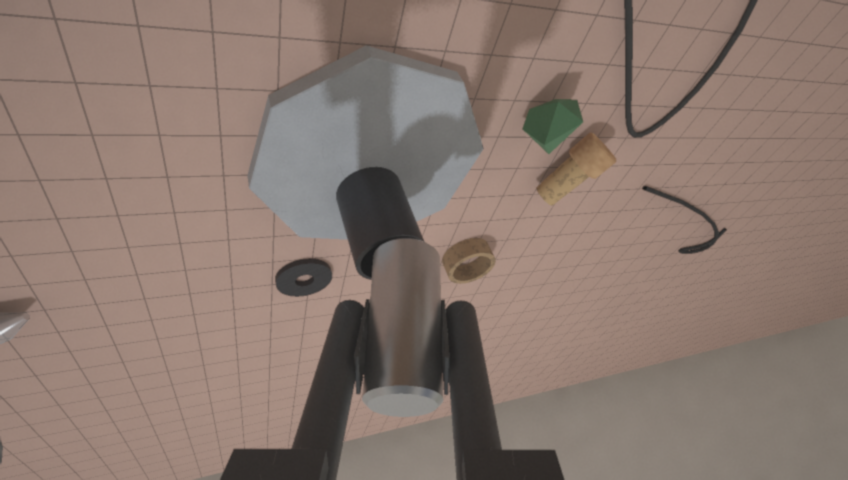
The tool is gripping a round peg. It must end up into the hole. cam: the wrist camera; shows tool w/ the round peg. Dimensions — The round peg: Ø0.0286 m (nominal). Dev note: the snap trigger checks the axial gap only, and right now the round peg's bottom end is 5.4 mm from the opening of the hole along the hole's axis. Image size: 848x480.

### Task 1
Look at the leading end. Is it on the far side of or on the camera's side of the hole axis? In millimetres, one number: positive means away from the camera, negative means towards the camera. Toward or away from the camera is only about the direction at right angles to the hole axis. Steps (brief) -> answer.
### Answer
Leading end at (406, 255), hole at (392, 259)
Gap along the axis ≈ 5.4 mm
Pushed straight in, it lands at (403, 245)
Its miss has a component of 9.3 px towards the camera
Scale that way ≈ 1.27 px/mm
Offset = 9.3 / 1.27 = 7.3 mm
=> -7.3

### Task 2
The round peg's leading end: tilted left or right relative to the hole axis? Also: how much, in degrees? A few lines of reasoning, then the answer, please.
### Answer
Leading end at (406, 255)
50 mm back along its center line: (403, 365)
If it were straight, that would be at (445, 360)
The difference has a component of 41.2 px left
At about 2.71 px/mm, that's 41.2 / 2.71 = 15.2 mm
Its tail end leans asin(15.2 / 50) = 18° that way, so its leading end points right
=> right, 18°

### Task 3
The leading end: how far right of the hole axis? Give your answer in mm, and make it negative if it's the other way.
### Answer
+6.8

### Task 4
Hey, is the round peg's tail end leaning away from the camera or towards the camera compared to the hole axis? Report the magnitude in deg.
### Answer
towards, 3°
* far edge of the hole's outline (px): (398, 275)
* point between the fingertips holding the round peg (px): (405, 316)
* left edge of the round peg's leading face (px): (379, 257)
